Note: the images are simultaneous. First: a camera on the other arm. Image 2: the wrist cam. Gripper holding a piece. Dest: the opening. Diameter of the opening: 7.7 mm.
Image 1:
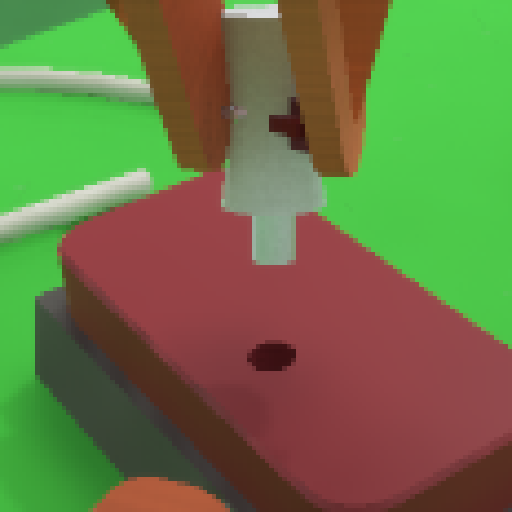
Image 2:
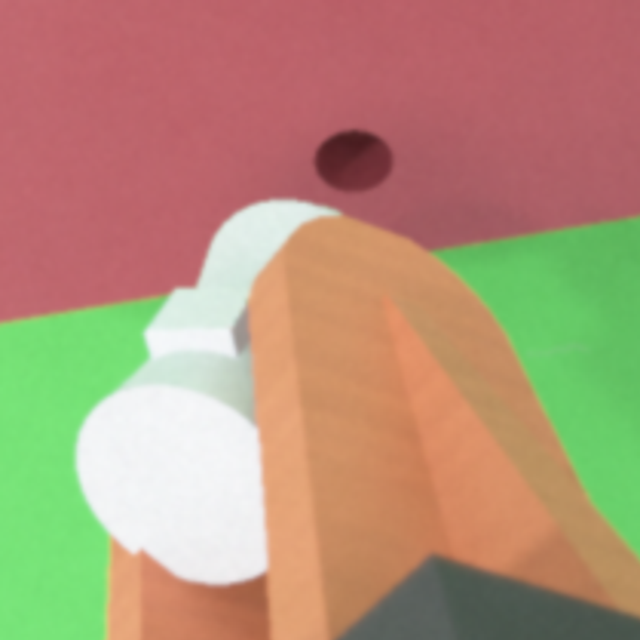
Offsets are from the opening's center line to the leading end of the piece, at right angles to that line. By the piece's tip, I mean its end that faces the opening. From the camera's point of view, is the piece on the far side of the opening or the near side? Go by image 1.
The far side
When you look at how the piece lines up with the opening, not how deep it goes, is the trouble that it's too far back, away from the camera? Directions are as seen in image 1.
Yes
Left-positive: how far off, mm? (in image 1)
-1.8 mm
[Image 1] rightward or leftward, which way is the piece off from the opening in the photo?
rightward
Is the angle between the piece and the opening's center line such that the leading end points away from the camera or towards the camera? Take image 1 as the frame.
towards
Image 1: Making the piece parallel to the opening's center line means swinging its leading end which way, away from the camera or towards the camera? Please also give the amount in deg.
away, 18°
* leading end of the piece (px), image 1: [273, 259]
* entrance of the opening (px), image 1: [272, 356]
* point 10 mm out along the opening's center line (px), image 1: [266, 305]
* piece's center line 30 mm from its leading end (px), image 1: [272, 67]
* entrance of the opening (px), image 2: [353, 161]
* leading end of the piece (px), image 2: [324, 239]
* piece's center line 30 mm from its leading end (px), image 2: [220, 419]
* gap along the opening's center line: 15.9 mm
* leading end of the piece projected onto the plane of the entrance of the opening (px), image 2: [320, 139]
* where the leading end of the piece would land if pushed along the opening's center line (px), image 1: [281, 341]
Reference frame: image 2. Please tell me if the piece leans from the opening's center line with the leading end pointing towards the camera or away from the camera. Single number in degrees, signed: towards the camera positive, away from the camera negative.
-11
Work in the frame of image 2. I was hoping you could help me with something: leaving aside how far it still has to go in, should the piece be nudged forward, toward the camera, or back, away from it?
back
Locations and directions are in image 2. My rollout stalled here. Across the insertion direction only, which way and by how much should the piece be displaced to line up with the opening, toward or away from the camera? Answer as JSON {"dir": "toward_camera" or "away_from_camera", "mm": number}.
{"dir": "away_from_camera", "mm": 2.9}
